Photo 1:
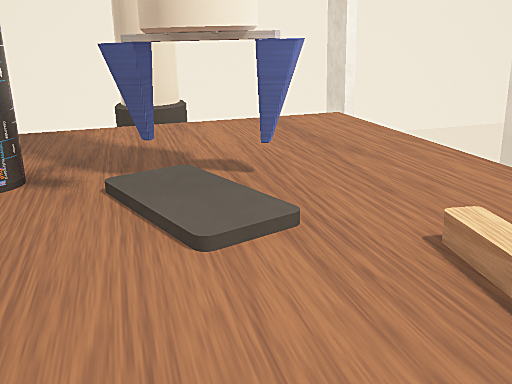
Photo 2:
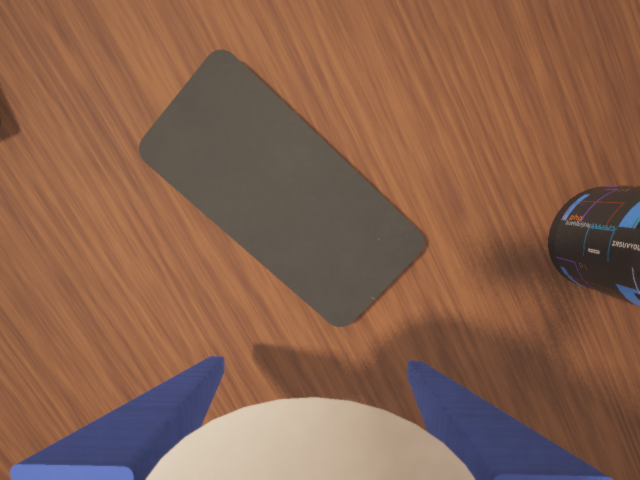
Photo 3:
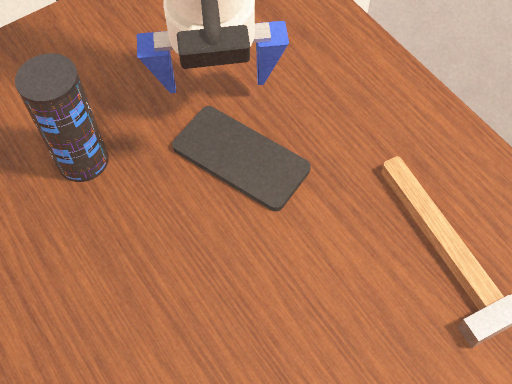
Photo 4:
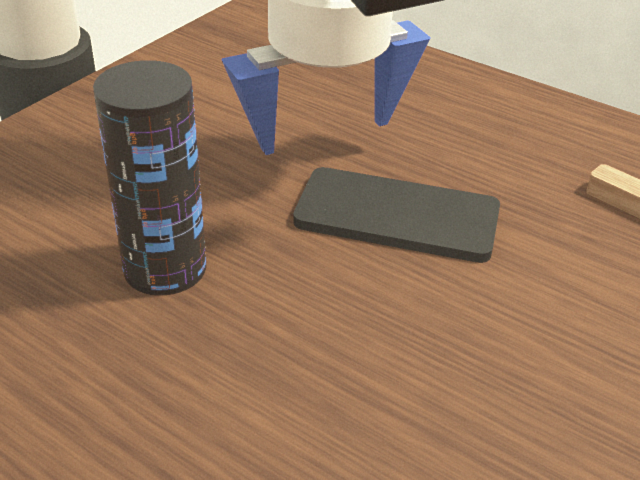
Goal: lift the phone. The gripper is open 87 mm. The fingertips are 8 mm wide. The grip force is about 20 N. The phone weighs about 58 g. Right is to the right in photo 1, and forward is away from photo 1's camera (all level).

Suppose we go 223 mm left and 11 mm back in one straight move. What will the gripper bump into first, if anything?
The can
